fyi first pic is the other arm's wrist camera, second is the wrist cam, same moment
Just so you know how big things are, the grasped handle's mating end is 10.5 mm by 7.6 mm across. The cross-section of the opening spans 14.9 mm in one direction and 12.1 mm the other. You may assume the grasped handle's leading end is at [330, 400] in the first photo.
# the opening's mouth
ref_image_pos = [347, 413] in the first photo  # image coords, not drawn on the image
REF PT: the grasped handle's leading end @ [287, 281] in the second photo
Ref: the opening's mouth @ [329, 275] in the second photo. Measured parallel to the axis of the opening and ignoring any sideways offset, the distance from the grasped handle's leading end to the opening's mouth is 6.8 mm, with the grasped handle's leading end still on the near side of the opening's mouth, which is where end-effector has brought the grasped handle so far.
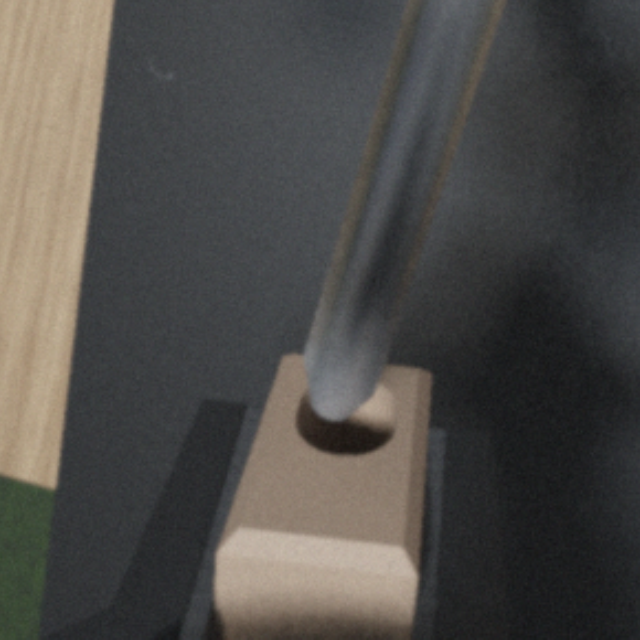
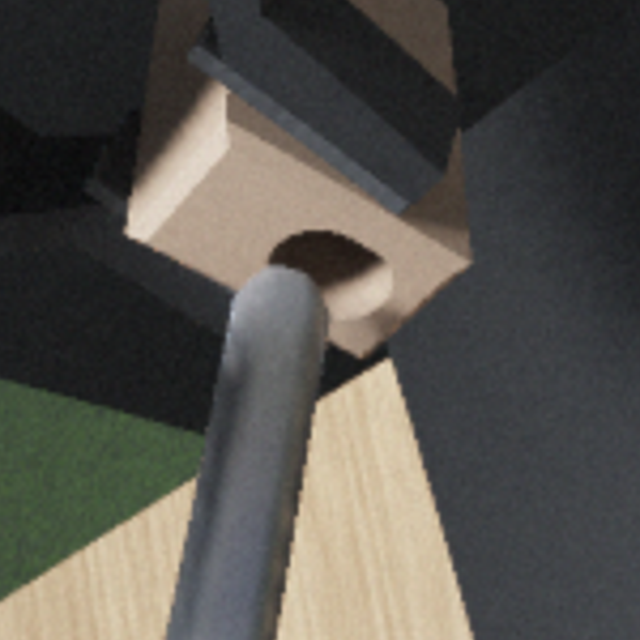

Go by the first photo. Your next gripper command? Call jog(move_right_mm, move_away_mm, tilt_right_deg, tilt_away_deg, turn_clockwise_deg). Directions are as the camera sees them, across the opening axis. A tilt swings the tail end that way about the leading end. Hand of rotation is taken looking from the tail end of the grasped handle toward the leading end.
jog(2.1, 6.6, -11, 1, 20)
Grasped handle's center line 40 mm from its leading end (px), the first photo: [433, 72]
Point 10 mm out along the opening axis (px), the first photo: [353, 342]
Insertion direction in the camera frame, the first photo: [-0.10, 0.94, 0.33]
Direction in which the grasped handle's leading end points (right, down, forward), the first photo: [-0.28, 0.90, 0.33]
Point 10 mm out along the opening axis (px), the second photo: [329, 337]
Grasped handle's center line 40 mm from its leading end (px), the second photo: [226, 607]
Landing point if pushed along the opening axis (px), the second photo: [288, 240]
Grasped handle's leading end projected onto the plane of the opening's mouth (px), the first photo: [326, 450]
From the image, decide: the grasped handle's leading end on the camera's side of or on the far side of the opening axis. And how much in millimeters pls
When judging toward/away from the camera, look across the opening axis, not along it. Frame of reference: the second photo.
Camera's side, 5.1 mm
